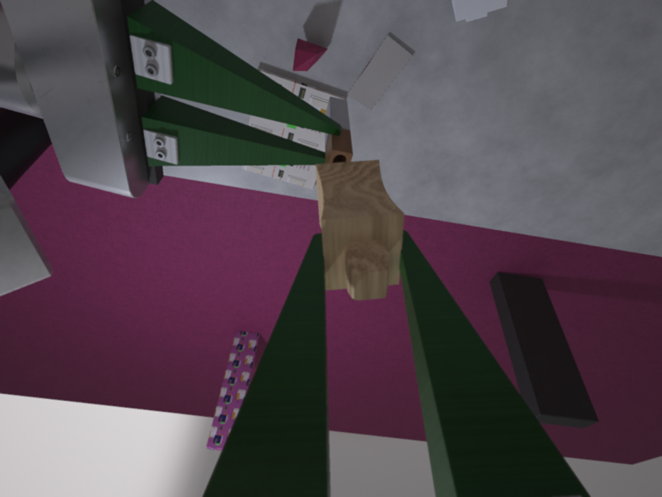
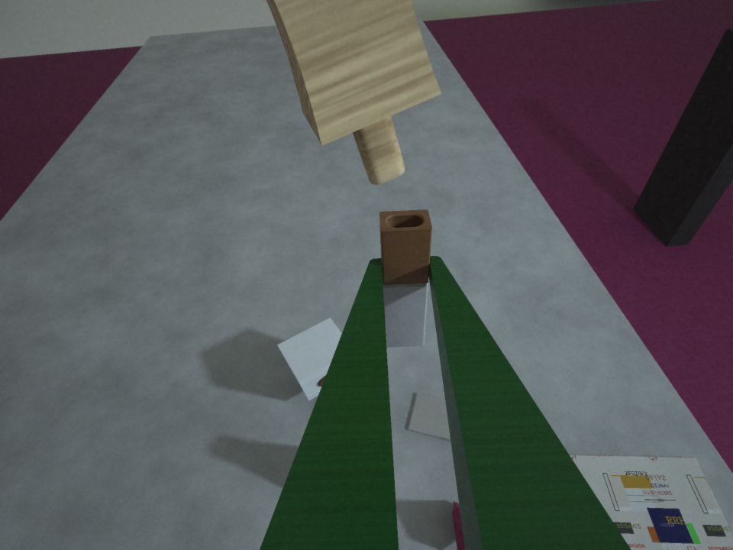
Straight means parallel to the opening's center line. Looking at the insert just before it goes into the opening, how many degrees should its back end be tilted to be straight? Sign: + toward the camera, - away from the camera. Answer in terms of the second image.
-2°

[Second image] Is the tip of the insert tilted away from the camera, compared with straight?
Yes

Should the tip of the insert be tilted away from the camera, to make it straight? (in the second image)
No

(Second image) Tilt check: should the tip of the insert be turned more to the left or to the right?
left

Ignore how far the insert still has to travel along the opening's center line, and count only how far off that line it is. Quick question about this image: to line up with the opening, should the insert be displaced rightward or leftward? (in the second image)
It should be displaced rightward.

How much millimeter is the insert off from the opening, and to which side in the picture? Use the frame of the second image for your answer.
5.2 mm to the left

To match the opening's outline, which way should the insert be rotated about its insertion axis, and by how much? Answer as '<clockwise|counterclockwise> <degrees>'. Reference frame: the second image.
clockwise 16

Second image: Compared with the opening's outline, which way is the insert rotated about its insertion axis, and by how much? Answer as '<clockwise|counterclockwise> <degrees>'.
counterclockwise 16
